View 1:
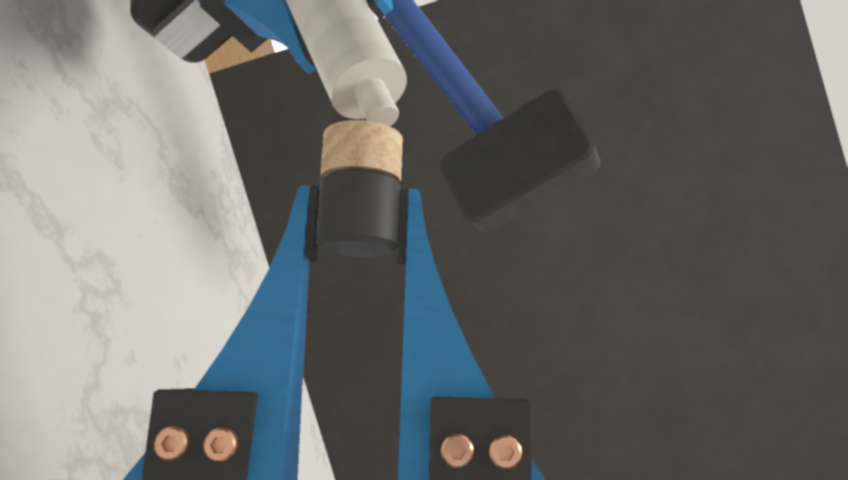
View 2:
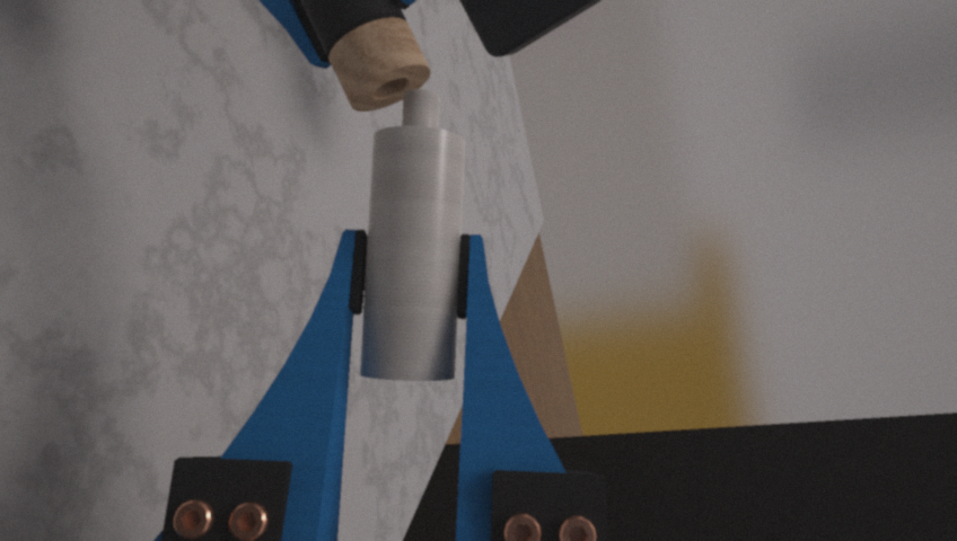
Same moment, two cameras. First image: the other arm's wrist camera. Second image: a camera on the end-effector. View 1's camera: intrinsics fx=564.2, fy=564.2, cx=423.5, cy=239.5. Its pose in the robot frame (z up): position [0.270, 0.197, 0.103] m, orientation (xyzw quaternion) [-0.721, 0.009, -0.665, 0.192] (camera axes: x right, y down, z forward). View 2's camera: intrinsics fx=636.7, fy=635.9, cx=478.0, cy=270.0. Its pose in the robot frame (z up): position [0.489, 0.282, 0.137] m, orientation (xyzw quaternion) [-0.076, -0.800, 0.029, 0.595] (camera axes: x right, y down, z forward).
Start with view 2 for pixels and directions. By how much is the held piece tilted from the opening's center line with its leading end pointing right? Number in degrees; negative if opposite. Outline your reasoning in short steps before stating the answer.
Leading end at x=421, y=95
50 mm back along its center line: x=408, y=365
If it were straight, that would be at x=538, y=338
The difference has a component of 128.3 px left
At about 5.51 px/mm, that's 128.3 / 5.51 = 23.3 mm
Its tail end leans asin(23.3 / 50) = 28° that way, so its leading end points right
So: +28

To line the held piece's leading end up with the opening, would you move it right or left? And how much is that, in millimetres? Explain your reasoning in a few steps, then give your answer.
Leading end at x=421, y=95, opening at x=391, y=89
Gap along the axis ≈ 3.6 mm
Pushed straight in, it lands at x=413, y=78
Its miss has a component of 24.9 px right
Scale that way ≈ 5.36 px/mm
Offset = 24.9 / 5.36 = 4.6 mm
So: Left, 4.6 mm

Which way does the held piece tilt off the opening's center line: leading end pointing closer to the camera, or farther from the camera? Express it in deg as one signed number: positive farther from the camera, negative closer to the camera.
+3
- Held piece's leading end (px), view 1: x=383, y=118
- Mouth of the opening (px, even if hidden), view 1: x=363, y=137
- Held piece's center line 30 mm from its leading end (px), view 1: x=337, y=24
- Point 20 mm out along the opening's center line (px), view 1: x=368, y=52
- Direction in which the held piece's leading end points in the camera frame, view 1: [0.39, 0.81, -0.43]
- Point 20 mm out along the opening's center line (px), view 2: x=436, y=185
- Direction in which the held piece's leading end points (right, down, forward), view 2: [0.04, -1.00, 0.08]
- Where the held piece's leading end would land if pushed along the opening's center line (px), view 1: x=383, y=134

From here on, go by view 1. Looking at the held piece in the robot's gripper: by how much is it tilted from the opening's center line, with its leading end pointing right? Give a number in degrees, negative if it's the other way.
+23

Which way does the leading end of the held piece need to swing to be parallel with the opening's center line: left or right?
Left
